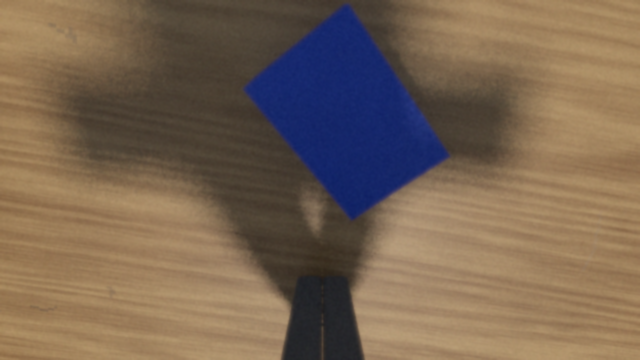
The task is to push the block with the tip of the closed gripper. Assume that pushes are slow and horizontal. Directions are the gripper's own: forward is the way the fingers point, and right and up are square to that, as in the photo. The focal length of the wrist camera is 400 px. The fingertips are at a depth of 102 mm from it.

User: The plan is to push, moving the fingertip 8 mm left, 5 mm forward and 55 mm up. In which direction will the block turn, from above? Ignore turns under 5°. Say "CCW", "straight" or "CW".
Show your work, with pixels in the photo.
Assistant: The push goes from (322, 310) to (282, 90).
In the photo, it goes mostly up.
The center of mass is at (348, 115).
The push's line passes left of the center of mass.
Pushing up, left of the center of mass, turns it clockwise.
Answer: CW
